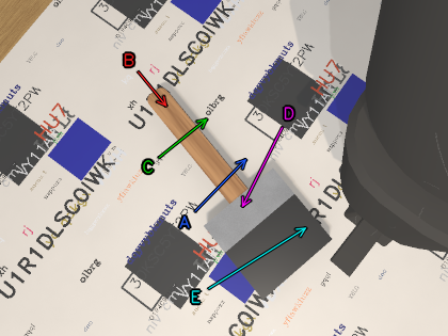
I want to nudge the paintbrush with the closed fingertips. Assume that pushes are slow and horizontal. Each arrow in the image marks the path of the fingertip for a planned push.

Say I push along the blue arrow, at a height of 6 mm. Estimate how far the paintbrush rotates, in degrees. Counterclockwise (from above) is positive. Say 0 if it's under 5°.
-28
